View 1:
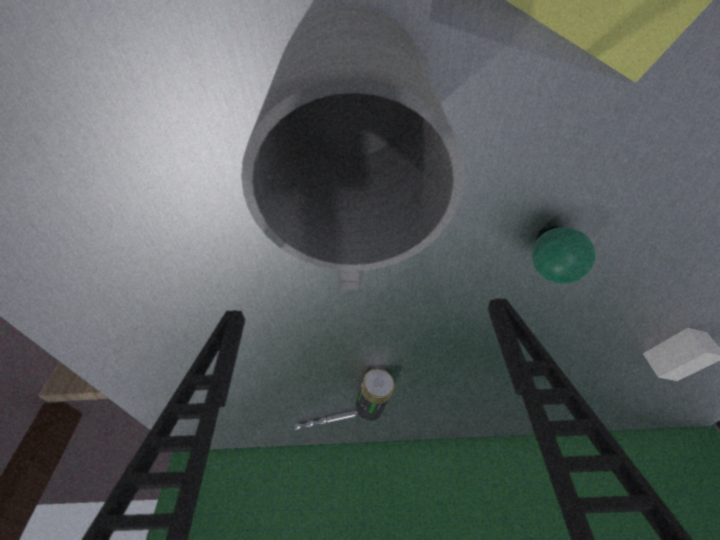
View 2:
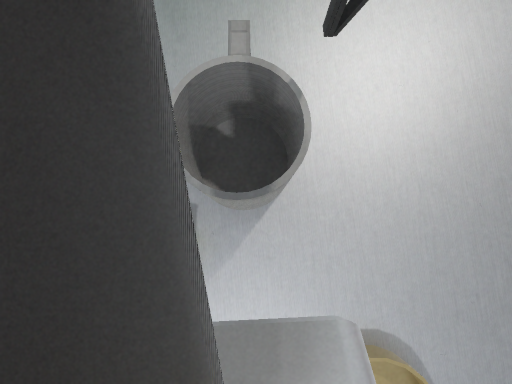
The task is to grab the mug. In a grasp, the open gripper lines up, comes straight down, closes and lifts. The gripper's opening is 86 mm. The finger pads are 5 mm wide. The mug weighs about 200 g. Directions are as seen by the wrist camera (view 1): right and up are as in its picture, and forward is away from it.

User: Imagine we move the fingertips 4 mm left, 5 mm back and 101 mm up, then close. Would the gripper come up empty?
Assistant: Yes.
